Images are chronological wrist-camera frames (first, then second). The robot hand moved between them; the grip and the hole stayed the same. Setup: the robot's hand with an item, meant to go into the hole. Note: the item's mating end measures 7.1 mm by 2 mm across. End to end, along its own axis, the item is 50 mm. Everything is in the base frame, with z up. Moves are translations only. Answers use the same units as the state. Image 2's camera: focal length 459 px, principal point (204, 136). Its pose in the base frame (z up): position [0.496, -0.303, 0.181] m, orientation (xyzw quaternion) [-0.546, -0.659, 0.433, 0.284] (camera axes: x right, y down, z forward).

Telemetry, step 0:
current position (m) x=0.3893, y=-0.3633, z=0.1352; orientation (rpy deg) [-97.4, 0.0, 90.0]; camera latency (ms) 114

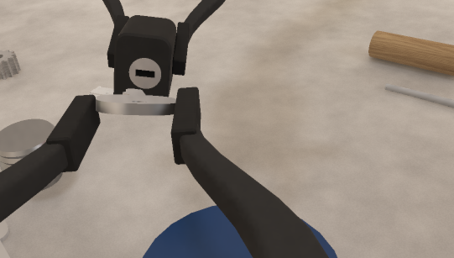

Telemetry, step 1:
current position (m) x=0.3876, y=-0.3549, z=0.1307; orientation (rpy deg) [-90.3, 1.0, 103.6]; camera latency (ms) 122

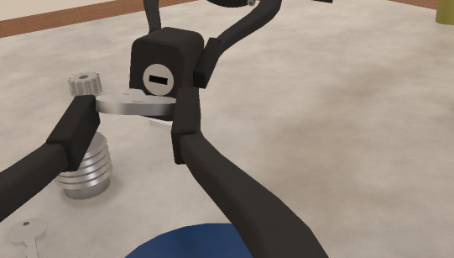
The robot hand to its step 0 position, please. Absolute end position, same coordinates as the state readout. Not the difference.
x=0.3893, y=-0.3633, z=0.1352
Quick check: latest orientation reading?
[-90.3, 1.0, 103.6]
